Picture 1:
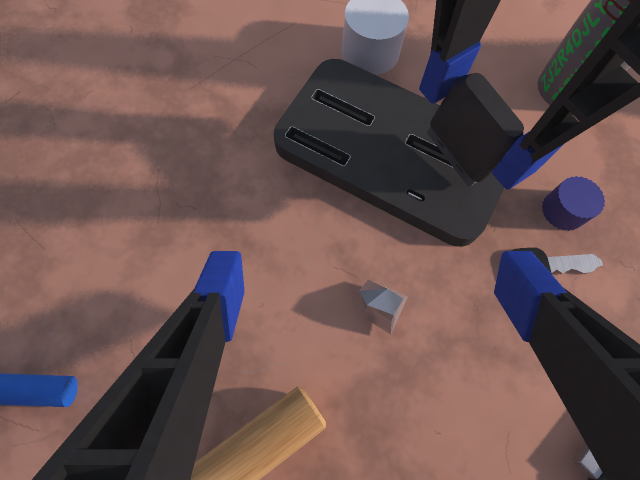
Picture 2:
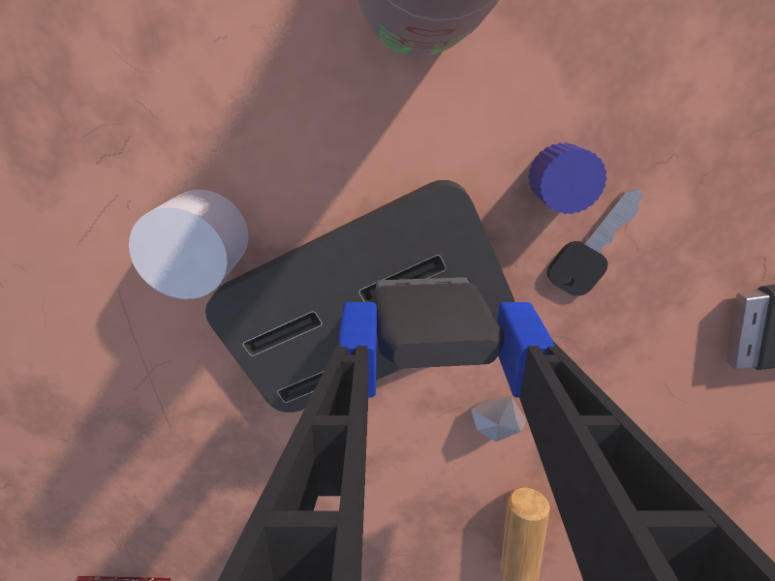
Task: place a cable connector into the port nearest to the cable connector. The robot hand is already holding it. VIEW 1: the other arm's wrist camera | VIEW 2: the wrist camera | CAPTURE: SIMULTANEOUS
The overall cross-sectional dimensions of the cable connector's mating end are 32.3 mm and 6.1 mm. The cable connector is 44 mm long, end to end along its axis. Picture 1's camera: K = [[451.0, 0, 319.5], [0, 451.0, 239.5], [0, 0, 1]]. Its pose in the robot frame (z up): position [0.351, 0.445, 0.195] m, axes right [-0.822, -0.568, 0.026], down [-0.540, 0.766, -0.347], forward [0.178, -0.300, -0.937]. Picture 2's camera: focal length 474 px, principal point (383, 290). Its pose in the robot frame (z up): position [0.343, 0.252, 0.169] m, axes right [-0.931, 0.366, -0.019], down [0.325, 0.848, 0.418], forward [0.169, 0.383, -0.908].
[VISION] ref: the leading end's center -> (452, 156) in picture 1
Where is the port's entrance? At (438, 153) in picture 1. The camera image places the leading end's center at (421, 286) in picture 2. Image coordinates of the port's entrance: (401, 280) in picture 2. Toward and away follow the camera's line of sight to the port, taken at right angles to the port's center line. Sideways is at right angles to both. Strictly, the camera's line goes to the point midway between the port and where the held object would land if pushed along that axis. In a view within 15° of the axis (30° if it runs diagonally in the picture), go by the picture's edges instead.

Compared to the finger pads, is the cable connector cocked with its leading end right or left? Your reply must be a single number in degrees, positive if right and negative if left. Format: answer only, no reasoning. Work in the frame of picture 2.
-5

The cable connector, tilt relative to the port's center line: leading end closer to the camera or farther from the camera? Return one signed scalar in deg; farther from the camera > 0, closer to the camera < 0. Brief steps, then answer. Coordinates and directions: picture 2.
Leading end at (421, 286)
30 mm back along its center line: (437, 328)
If it were straight, that would be at (426, 327)
The difference has a component of 2.0 px farther from the camera
At about 2.95 px/mm, that's 2.0 / 2.95 = 0.7 mm
Its back end leans asin(0.7 / 30) = 1° that way, so its leading end points closer to the camera
Final answer: -1

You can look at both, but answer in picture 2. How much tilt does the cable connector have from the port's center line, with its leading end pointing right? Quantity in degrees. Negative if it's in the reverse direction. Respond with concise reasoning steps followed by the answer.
Leading end at (421, 286)
30 mm back along its center line: (437, 328)
If it were straight, that would be at (426, 327)
The difference has a component of 10.4 px right
At about 3.39 px/mm, that's 10.4 / 3.39 = 3.1 mm
Its back end leans asin(3.1 / 30) = 6° that way, so its leading end points left
Final answer: -6

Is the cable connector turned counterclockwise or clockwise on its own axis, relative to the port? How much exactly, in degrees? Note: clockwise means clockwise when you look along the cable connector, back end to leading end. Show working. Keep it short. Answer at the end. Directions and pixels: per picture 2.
Across its leading end, its midline runs from (375, 288) to (466, 284)
Matched to the port, that would run from (380, 306) to (463, 266)
So it's rolled about 27° clockwise
Final answer: Clockwise, 27 degrees
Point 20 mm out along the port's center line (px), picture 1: (450, 129)
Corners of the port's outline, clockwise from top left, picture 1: (410, 133), (472, 163), (467, 173), (404, 143)
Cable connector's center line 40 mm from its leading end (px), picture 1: (490, 109)
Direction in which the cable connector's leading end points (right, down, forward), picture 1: [-0.07, 0.26, 0.96]
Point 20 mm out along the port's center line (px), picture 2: (402, 304)
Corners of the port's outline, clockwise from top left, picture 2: (358, 291), (439, 254), (446, 269), (366, 304)
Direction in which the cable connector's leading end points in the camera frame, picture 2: [-0.08, -0.43, 0.90]
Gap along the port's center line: 6.3 mm
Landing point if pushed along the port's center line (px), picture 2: (420, 279)
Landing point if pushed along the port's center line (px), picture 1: (448, 163)

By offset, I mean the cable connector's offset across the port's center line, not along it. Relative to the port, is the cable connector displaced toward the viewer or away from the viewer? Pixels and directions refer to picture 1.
Toward the viewer

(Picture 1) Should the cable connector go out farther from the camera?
Yes

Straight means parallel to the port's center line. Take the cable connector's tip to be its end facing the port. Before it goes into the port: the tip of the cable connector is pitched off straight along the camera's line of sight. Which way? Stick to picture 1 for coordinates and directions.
Away from the lens

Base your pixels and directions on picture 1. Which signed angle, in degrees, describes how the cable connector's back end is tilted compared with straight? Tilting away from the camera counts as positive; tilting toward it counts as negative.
-3°
